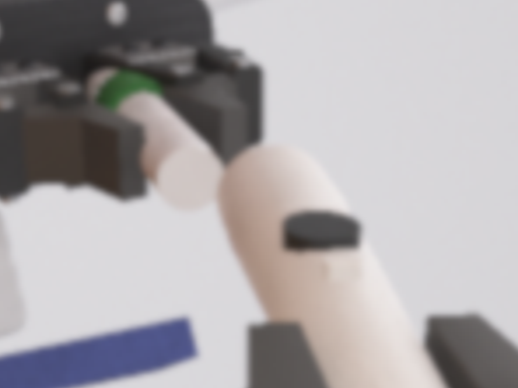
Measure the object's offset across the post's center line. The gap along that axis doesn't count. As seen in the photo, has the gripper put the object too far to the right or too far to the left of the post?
It has put it too far to the right.

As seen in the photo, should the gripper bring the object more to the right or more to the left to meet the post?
It should bring it more to the left.

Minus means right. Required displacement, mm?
8.3 mm

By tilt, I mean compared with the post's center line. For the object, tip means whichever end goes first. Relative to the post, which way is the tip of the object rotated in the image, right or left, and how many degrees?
Right, 8.1 degrees

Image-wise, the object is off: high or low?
High

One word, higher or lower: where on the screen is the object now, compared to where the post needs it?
higher

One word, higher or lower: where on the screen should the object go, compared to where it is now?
lower

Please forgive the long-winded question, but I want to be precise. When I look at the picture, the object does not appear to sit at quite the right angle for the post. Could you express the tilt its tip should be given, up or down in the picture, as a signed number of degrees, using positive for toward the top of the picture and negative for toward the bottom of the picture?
-2.3°
